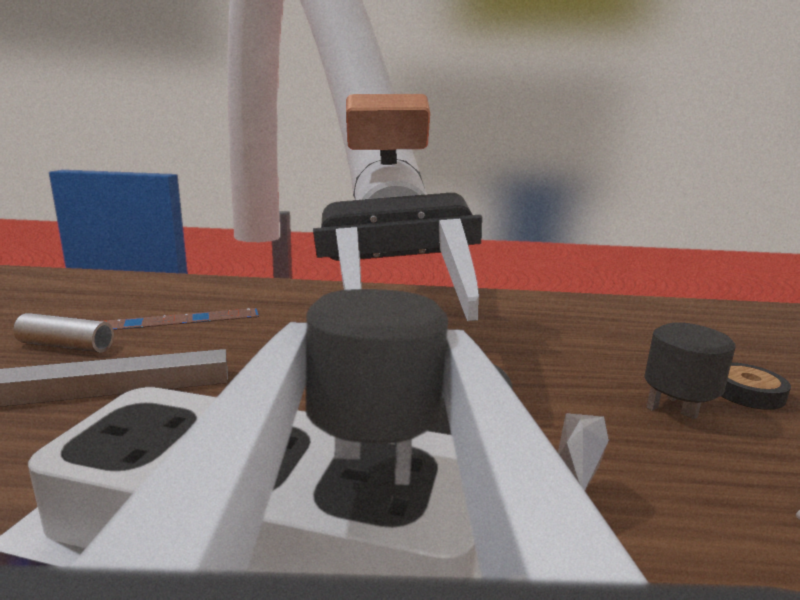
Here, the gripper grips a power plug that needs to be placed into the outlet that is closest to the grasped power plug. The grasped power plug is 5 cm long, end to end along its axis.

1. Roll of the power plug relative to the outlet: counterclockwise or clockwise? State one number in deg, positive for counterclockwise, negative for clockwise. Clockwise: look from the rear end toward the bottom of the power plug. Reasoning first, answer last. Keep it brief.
Across its bottom, its midline runs from (334, 456) to (407, 458)
Matched to the outlet, that would run from (336, 451) to (406, 464)
So it's rolled about 15° counterclockwise
Answer: 15
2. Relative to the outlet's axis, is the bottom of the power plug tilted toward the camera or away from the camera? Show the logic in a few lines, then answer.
Bottom at (371, 457)
50 mm back along its center line: (378, 306)
If it were straight, that would be at (373, 309)
The difference has a component of 3.0 px away from the camera
At about 1.19 px/mm, that's 3.0 / 1.19 = 2.5 mm
Its rear end leans asin(2.5 / 50) = 3° that way, so its bottom points toward the camera
Answer: Toward
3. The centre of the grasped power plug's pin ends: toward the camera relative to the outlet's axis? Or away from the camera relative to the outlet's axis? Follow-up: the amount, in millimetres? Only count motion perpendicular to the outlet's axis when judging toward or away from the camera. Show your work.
Bottom at (371, 457), outlet at (378, 478)
Gap along the axis ≈ 9.0 mm
Pushed straight in, it lands at (370, 481)
Its miss has a component of 2.8 px toward the camera
Scale that way ≈ 1.99 px/mm
Offset = 2.8 / 1.99 = 1.4 mm
Answer: 1.4 mm toward
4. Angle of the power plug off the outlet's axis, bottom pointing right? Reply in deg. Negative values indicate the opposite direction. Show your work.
Bottom at (371, 457)
50 mm back along its center line: (378, 306)
If it were straight, that would be at (373, 309)
The difference has a component of 4.8 px right
At about 3.46 px/mm, that's 4.8 / 3.46 = 1.4 mm
Its rear end leans asin(1.4 / 50) = 2° that way, so its bottom points left
Answer: -2
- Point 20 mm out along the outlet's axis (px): (379, 425)
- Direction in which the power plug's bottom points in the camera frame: [-0.06, 0.96, 0.28]
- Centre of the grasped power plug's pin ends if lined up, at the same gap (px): (378, 454)
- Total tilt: 3°
